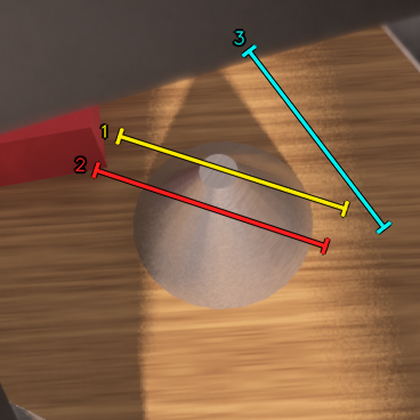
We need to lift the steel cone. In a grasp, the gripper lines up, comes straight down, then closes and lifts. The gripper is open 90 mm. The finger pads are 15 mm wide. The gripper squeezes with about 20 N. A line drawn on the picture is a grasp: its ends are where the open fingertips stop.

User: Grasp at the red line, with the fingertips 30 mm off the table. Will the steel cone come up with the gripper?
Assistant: No
